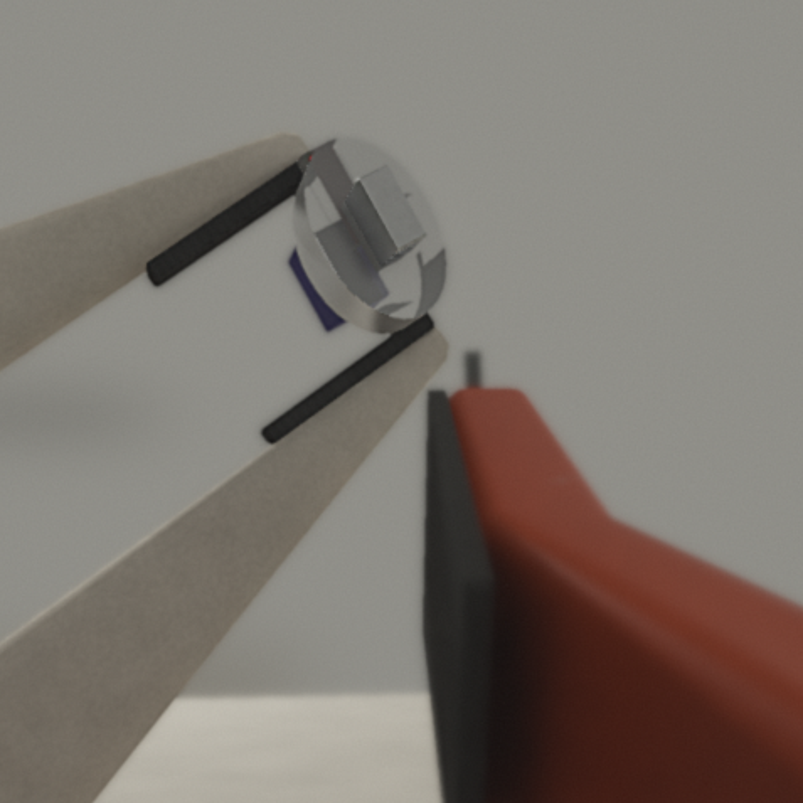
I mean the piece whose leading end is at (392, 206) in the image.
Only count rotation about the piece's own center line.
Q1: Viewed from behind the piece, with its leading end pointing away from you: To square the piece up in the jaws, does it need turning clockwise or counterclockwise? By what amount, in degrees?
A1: Clockwise, 7°

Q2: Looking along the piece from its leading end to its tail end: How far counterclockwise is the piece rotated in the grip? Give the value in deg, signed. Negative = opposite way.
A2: -7
